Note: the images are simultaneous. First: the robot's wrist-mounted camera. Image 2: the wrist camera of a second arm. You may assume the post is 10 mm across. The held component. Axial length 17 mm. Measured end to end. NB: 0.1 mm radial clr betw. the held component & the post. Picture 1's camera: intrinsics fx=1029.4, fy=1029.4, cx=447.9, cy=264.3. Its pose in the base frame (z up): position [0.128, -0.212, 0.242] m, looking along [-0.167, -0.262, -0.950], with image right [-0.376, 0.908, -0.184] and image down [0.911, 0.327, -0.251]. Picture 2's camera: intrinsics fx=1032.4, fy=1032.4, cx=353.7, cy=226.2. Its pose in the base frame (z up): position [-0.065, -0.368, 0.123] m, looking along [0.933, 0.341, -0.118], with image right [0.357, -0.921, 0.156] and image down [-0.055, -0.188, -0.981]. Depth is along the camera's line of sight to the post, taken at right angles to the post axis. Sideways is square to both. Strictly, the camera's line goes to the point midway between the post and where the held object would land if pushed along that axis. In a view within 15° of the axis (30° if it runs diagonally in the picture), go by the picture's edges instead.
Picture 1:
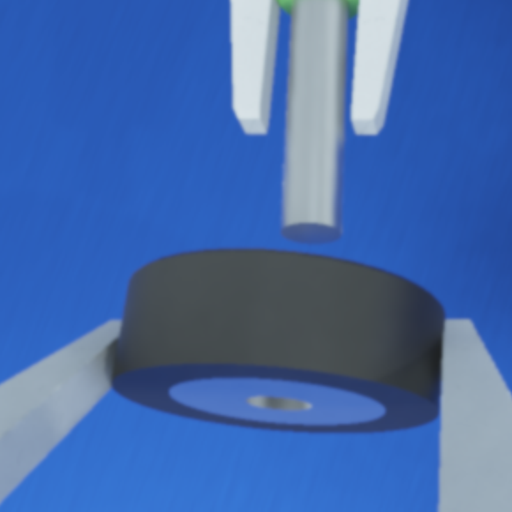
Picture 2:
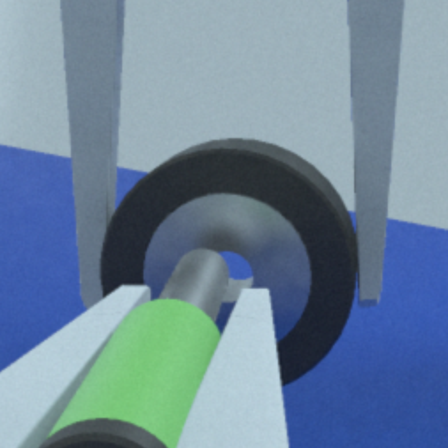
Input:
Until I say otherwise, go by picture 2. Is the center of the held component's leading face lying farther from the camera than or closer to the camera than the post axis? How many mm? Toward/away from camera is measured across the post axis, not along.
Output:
1.6 mm farther
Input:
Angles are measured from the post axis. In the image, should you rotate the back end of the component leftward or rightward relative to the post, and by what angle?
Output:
Leftward, 3.3°
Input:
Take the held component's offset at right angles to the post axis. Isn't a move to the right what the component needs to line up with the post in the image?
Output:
No
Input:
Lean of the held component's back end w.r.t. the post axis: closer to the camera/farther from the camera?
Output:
closer
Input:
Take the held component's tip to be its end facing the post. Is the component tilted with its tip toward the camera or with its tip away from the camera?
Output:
It's tilted 1.5° with its tip away from the camera.
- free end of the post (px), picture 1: [311, 233]
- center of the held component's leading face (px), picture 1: [290, 301]
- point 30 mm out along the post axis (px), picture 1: [304, 415]
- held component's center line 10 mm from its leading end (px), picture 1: [283, 360]
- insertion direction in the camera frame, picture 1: [-0.01, -0.94, 0.33]
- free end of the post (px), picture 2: [202, 274]
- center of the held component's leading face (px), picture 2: [227, 276]
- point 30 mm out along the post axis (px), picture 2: [218, 240]
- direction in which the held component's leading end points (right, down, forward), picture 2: [-0.03, 0.21, -0.98]
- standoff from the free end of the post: 10.5 mm
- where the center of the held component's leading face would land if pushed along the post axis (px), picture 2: [222, 291]
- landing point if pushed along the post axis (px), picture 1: [293, 240]
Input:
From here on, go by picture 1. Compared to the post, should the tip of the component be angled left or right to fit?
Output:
Left.
